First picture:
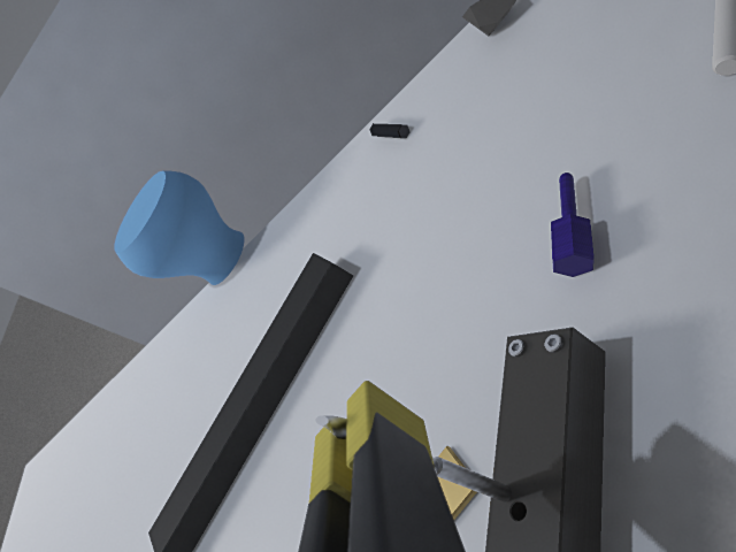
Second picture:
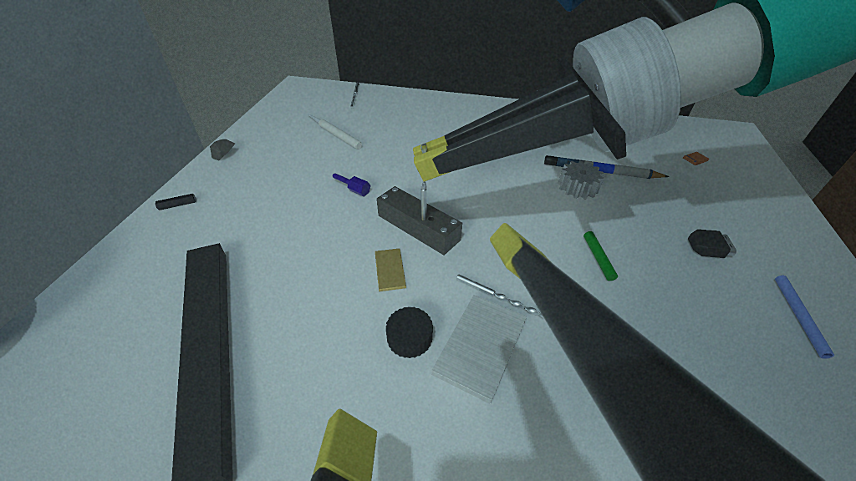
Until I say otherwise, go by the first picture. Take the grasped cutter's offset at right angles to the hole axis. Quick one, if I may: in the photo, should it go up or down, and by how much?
Down, 3.3 mm
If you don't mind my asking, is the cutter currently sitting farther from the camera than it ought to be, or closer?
farther
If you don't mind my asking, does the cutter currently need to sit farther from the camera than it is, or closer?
closer
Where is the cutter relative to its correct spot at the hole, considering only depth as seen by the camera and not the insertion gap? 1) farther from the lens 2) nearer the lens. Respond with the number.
1
